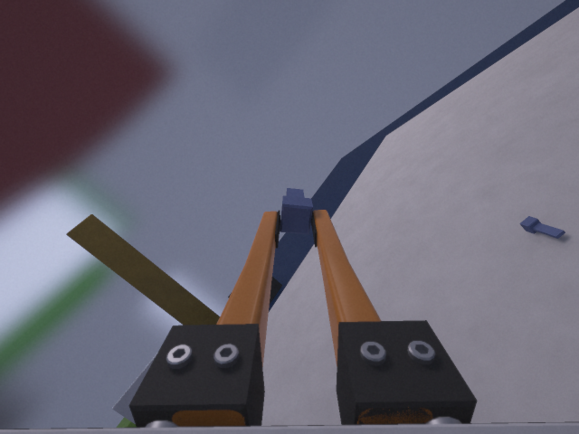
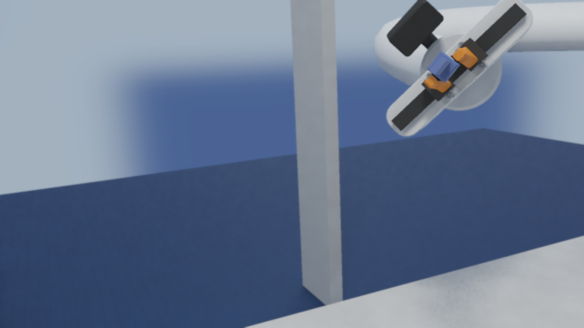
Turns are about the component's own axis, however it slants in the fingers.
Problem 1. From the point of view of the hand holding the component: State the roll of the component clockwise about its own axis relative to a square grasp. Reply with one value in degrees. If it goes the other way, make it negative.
8
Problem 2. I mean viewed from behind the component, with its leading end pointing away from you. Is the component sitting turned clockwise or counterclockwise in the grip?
clockwise
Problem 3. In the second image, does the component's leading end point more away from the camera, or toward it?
toward
